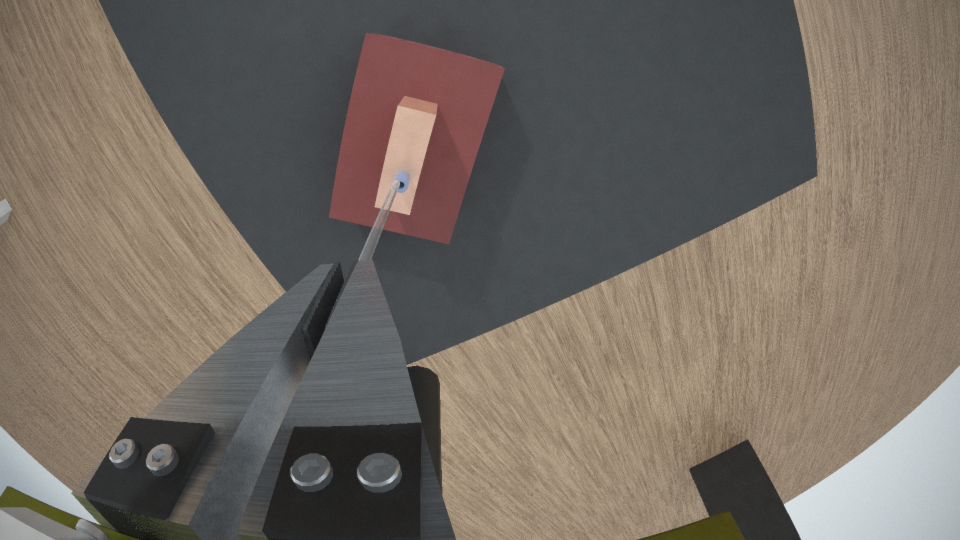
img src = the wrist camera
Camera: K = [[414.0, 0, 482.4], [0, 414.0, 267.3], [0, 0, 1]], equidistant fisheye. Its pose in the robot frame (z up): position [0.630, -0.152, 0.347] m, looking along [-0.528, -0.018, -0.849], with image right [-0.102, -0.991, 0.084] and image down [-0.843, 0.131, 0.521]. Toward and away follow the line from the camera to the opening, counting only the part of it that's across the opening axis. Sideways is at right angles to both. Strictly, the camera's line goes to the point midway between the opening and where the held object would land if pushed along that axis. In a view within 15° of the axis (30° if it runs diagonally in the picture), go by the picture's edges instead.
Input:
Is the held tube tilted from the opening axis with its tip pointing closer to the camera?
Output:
No

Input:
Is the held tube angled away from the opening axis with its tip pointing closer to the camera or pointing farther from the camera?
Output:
Farther

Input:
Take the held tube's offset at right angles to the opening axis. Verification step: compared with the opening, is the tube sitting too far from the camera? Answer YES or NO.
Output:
NO

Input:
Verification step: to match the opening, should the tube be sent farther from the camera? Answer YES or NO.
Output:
YES

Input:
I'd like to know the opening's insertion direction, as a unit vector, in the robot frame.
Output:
[0.00, 0.00, -1.00]

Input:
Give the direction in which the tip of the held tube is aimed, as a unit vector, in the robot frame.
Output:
[-0.11, 0.02, -0.99]

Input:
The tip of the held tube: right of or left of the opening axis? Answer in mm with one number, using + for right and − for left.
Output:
-2.4

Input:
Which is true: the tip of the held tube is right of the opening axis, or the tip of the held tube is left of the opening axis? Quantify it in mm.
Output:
2.4 mm left

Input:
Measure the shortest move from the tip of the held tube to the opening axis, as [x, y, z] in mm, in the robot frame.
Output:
[-5.4, 0.0, 0.0]

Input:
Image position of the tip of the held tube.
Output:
(396, 183)

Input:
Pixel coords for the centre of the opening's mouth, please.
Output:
(400, 185)

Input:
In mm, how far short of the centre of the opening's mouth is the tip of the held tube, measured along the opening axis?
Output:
11.7 mm

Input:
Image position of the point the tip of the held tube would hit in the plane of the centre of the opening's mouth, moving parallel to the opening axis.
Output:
(398, 176)

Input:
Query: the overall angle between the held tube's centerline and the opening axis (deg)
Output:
6
